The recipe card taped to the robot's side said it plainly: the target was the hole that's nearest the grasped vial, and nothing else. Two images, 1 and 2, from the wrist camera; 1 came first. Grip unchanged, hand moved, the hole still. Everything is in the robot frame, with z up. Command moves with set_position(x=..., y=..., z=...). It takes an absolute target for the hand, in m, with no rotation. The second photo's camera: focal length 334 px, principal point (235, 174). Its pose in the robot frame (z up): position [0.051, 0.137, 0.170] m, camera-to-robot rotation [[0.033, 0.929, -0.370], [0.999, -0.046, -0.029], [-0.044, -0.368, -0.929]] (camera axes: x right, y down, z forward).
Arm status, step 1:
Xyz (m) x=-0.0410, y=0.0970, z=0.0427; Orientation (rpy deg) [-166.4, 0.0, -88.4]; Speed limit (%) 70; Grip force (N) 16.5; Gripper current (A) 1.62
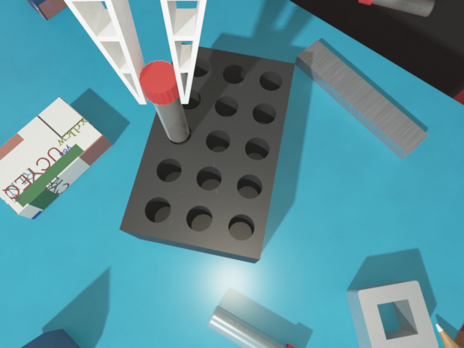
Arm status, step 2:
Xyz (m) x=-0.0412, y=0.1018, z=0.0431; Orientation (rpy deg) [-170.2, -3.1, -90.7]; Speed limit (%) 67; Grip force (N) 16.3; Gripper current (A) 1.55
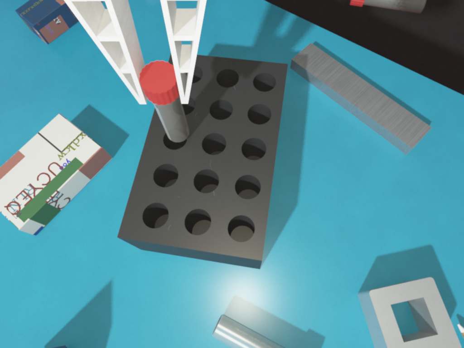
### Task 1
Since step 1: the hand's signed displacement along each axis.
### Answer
x=-0.0002, y=0.0048, z=0.0004
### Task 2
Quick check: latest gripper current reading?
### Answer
1.55 A
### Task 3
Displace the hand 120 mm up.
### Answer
set_position(x=-0.0412, y=0.1018, z=0.1631)
